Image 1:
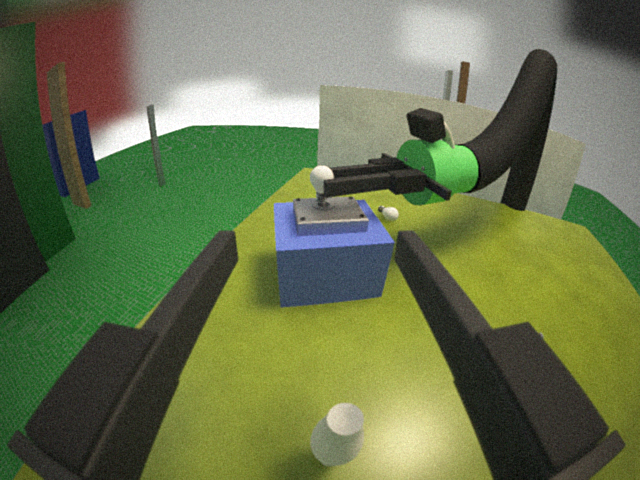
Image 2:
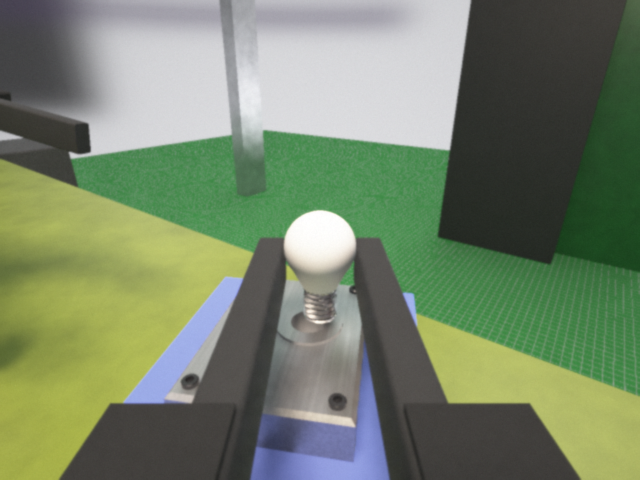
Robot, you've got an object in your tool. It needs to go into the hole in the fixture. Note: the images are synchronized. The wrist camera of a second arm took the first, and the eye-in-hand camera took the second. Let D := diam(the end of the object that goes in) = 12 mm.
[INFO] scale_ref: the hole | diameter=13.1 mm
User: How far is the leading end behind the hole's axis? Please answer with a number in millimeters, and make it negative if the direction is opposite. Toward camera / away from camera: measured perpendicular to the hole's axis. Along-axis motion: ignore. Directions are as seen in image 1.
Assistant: 3.3
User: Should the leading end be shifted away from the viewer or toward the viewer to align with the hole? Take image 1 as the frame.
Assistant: Toward
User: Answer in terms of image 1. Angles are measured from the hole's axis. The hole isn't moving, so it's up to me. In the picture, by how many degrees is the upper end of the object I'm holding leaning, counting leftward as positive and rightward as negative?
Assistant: 2°
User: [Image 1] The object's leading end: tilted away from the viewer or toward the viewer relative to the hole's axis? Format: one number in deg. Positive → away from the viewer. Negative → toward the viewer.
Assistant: 1
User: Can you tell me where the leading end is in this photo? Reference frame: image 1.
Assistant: [321, 200]
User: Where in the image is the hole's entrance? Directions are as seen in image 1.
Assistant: [323, 204]
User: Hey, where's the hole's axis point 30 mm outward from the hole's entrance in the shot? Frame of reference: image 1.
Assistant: [324, 177]
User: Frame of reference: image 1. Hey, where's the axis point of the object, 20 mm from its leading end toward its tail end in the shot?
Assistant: [321, 183]
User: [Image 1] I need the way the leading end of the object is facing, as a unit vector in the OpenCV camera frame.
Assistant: [0.01, 0.84, 0.54]
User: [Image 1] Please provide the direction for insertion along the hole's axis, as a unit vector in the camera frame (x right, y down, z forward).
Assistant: [-0.03, 0.85, 0.53]
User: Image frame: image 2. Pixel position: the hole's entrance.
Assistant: [309, 321]
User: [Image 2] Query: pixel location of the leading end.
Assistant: [320, 314]
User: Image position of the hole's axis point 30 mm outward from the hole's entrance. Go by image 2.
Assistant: [308, 245]
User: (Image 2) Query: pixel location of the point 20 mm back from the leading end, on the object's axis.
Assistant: [320, 264]
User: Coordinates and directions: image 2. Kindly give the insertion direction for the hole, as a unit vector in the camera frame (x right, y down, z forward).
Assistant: [0.00, 0.91, 0.40]
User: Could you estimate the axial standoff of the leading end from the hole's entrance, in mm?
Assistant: 2.0
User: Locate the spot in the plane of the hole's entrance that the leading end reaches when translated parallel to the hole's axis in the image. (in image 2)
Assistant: [320, 319]
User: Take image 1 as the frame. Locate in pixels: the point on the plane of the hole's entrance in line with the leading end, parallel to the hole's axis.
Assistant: [321, 202]
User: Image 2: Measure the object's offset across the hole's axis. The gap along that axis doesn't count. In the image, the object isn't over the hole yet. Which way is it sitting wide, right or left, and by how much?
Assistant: Right, 4.0 mm
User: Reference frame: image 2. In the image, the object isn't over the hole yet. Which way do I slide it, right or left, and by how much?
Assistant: Left, 4.0 mm
